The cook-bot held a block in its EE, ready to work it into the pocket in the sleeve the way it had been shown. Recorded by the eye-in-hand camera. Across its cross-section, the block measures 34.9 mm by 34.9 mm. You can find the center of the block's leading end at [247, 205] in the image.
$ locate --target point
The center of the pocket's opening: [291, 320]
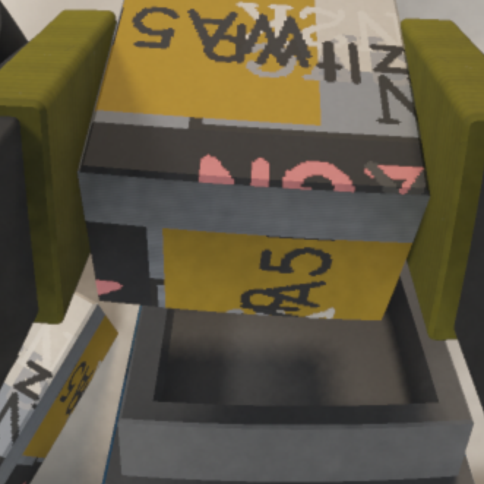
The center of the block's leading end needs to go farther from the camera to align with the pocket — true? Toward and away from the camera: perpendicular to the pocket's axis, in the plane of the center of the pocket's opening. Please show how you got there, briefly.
Leading end at [247, 205], pocket at [291, 320]
Gap along the axis ≈ 18.6 mm
Pushed straight in, it lands at [242, 314]
Its miss has a component of 3.6 px farther from the camera
Scale that way ≈ 3.99 px/mm
Offset = 3.6 / 3.99 = 0.9 mm
Answer: No

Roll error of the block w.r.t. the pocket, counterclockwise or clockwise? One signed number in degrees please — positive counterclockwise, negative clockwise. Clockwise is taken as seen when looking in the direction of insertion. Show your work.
Across its leading end, its midline runs from [124, 195] to [368, 212]
Matched to the pocket, that would run from [124, 198] to [368, 209]
So it's rolled about 2° clockwise
Answer: -2

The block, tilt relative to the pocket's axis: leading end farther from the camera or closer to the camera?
Farther

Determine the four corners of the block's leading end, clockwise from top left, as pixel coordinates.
[141, 110], [361, 124], [375, 318], [104, 300]

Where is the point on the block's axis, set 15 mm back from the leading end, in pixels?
[254, 129]

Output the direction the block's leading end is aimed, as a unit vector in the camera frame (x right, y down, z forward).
[0.00, 0.75, 0.66]

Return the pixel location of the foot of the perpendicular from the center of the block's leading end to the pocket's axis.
[300, 211]

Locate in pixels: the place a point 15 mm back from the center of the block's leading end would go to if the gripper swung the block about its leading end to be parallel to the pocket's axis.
[250, 102]

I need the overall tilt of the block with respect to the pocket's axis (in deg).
24
